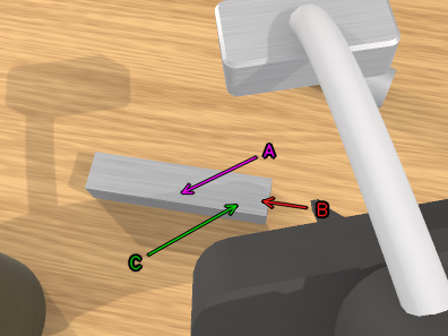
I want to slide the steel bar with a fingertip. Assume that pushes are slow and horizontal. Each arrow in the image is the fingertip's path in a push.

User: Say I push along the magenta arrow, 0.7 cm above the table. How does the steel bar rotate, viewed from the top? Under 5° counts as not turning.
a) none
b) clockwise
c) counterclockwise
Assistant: b
